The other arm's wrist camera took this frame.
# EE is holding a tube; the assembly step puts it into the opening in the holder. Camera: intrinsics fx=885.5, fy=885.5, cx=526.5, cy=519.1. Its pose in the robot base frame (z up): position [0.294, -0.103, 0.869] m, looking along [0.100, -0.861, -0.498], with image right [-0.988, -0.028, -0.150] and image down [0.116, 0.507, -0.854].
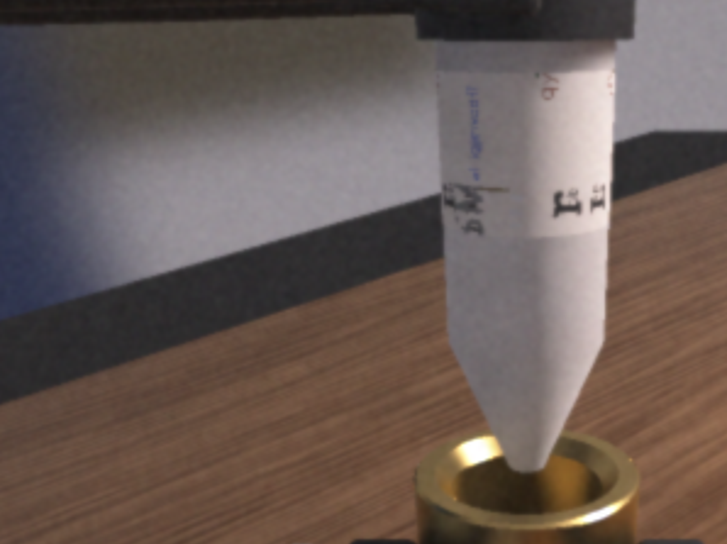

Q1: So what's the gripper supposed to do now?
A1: It's lined up and straight, so guide it straight in.
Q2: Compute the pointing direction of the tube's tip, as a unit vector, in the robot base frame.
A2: [0.15, 0.02, -0.99]
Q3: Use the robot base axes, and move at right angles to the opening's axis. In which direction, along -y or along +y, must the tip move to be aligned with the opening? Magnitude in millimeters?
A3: 0.0 mm
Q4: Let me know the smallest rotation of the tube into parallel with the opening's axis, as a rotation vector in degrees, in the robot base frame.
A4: [0, 0, 0]
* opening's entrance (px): (526, 470)
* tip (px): (526, 464)
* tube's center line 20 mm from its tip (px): (525, 305)
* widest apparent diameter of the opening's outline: 152 px
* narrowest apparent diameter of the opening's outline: 66 px
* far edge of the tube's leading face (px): (526, 456)
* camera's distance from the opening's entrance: 11.1 cm
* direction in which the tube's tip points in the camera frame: [0.00, 0.87, 0.49]
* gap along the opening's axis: 0.9 mm
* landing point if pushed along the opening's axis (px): (526, 470)
